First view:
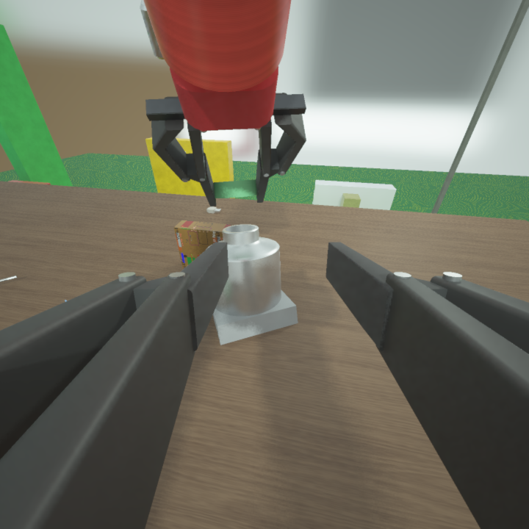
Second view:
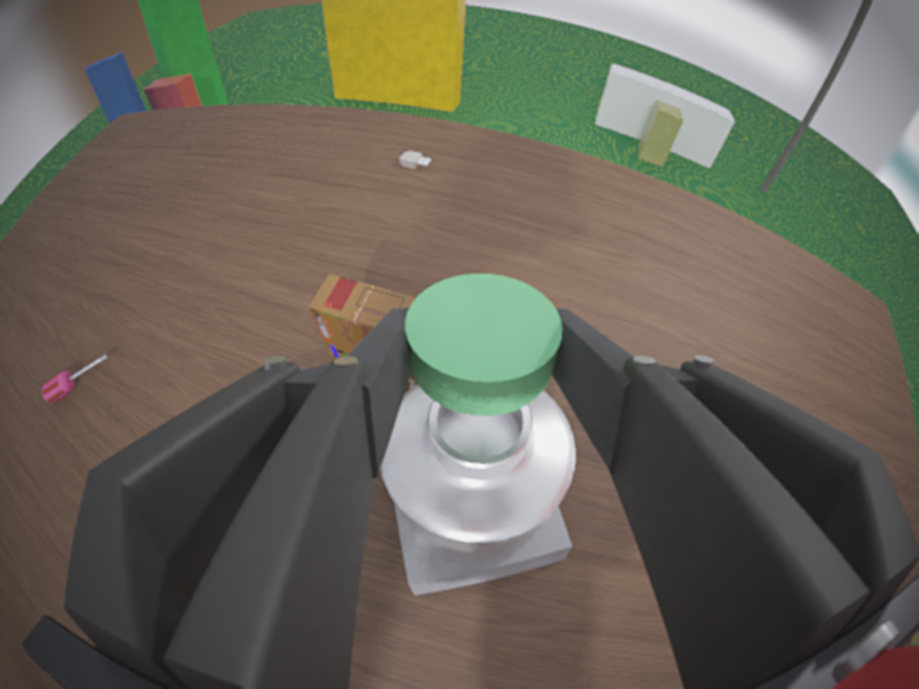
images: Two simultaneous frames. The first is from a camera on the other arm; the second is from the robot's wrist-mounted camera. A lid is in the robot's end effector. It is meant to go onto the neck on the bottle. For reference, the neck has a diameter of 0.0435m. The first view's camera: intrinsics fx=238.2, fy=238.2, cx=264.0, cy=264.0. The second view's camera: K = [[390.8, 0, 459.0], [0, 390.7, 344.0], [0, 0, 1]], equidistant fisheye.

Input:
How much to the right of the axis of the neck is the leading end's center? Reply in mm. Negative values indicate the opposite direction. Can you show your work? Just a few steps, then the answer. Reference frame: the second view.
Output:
Leading end at (481, 356), neck at (480, 418)
Gap along the axis ≈ 36.9 mm
Pushed straight on, it lands at (477, 413)
Its miss has a component of 3.0 px to the left
Scale that way ≈ 2.44 px/mm
Offset = 3.0 / 2.44 = 1.2 mm
So: -1.2
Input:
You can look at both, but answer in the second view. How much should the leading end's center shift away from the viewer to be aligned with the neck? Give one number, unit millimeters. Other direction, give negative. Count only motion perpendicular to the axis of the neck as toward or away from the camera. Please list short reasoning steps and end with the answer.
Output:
The second view: leading end at (481, 356), neck at (480, 418)
The first view: leading end at (236, 196), neck at (240, 228)
Let g be the gap along the axis, d the offset away from the second view's camera, and s the offset to the right in the second view
s ≈ -1.2 mm
In the second view it looks 20.4 mm out along the axis: 0.51 g + 0.86 d + 0.01 s = 20.4
In the first view it looks 36.4 mm out along the axis: 0.97 g + 0.23 d - 0.02 s = 36.4
Solving: g = 37.1 mm, d = 1.7 mm
So: -1.7
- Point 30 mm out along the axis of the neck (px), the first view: (237, 202)
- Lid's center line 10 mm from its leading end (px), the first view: (235, 187)
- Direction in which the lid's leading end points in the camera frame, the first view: [0.07, 0.94, 0.33]
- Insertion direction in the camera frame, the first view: [0.06, 0.92, 0.38]
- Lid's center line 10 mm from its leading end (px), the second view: (483, 335)
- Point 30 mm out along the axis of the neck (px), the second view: (484, 374)
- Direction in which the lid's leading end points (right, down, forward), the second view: [0.00, 0.69, 0.72]
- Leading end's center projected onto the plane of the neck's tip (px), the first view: (239, 228)
